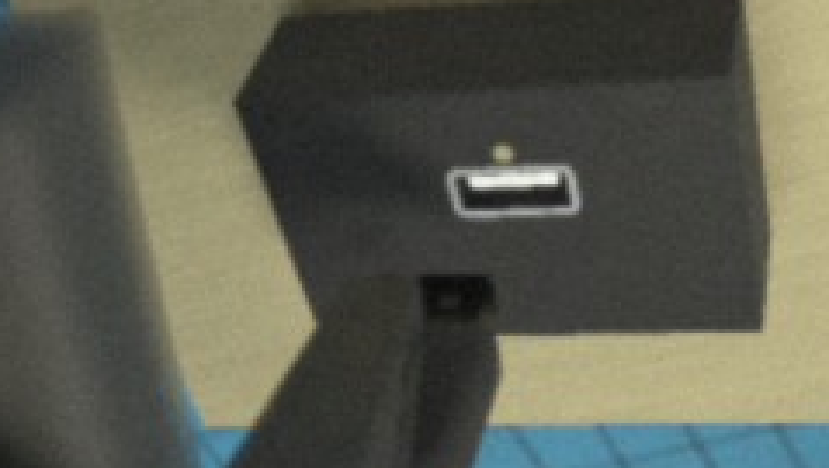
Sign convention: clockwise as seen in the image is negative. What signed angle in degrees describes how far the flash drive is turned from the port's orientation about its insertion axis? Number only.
-3.9
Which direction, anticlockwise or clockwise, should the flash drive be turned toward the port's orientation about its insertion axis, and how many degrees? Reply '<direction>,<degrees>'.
anticlockwise,3.9
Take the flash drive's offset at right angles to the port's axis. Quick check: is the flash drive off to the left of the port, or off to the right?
It's off to the left.
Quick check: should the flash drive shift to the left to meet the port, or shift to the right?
It should shift to the right.
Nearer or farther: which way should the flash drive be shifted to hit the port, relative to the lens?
Nearer
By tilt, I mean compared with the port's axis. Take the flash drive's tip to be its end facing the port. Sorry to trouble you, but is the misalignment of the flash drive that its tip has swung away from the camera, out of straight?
Yes
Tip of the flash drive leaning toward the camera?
No
